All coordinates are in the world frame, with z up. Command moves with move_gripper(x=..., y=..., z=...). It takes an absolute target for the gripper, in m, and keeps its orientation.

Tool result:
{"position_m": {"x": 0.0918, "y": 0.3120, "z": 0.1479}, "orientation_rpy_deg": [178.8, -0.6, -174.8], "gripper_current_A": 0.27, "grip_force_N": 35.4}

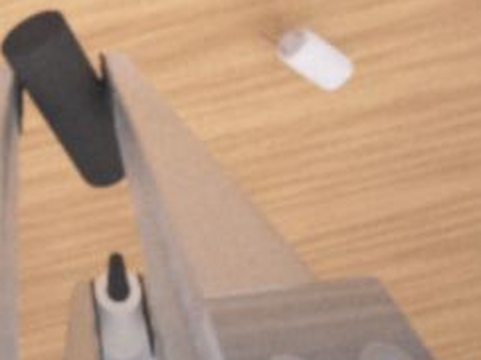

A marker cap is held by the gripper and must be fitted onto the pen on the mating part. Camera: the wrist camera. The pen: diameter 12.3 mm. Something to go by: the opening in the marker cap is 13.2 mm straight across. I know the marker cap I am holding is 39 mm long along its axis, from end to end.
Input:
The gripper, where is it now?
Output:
{"x": 0.0918, "y": 0.3120, "z": 0.1479}
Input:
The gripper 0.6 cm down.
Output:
move_gripper(x=0.0918, y=0.3120, z=0.1419)
